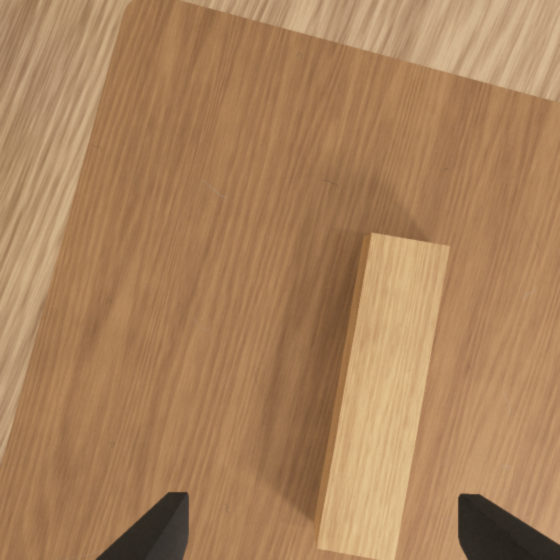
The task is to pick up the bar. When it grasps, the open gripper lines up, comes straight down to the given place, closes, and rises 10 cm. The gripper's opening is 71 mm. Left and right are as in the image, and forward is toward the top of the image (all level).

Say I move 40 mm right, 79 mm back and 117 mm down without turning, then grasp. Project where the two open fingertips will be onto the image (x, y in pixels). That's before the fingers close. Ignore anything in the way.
(311, 532) and (439, 533)

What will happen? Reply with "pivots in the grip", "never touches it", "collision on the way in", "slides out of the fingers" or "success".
success

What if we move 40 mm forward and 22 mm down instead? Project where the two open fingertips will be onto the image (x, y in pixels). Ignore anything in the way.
(204, 349) and (428, 349)

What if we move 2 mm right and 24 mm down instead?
(213, 471) and (432, 472)

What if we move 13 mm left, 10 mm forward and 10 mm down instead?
(152, 458) and (397, 459)
